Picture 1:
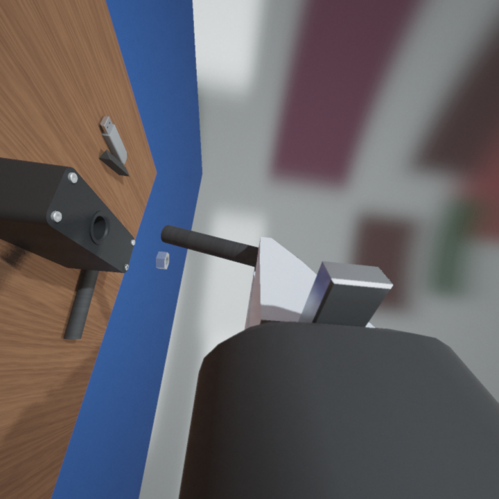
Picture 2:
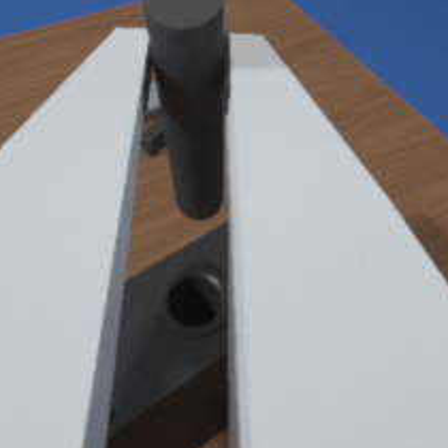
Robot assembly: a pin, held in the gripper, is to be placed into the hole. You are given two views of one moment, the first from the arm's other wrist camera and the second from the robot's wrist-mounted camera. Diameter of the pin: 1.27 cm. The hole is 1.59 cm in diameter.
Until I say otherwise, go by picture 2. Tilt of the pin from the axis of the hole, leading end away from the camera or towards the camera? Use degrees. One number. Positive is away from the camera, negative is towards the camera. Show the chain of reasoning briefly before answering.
If it were straight, the pin would be seen about 41° from end-on
It's seen about 19° from end-on
Its back end leans 41 - 19 = 22° towards the camera, so its leading end points away from the camera
Answer: 22
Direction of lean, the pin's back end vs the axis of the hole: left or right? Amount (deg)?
3 degrees left
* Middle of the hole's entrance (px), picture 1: (101, 227)
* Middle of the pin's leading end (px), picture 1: (166, 233)
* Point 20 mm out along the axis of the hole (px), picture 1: (131, 231)
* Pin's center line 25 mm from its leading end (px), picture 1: (198, 242)
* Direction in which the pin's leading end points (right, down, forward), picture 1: [-0.94, -0.24, 0.24]
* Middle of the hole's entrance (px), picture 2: (194, 298)
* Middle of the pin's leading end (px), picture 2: (199, 195)
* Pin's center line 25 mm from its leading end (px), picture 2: (196, 158)
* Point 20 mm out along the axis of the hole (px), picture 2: (198, 254)
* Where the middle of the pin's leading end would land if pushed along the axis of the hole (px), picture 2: (192, 295)
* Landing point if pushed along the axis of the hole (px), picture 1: (101, 226)
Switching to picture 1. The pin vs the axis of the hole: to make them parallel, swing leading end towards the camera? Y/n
Yes
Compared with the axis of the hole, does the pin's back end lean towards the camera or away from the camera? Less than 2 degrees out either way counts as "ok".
Towards
